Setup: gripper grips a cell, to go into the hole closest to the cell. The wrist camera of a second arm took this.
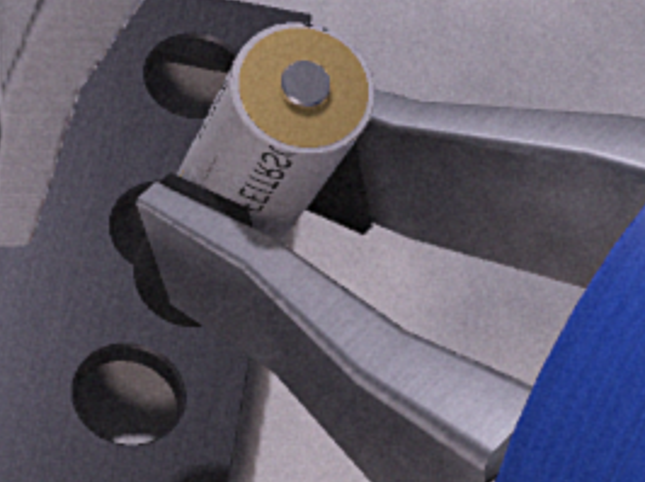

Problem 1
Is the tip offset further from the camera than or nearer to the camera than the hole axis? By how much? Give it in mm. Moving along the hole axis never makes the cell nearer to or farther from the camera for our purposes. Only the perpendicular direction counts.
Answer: further, 4 mm

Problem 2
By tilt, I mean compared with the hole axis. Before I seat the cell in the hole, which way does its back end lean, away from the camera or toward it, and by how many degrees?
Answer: Toward the camera, by 8 degrees.

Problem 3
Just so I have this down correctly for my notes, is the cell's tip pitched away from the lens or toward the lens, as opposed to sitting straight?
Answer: Away

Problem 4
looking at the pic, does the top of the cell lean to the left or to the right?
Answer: right

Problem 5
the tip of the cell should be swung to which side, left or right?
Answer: right

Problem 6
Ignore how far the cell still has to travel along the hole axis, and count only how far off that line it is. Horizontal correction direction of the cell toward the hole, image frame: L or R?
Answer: L
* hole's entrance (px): (128, 393)
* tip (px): (188, 275)
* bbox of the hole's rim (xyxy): [74, 346, 182, 442]
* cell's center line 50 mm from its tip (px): (271, 140)
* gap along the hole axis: 39 mm
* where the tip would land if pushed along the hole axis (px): (153, 381)
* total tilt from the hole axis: 9°
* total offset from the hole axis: 5 mm
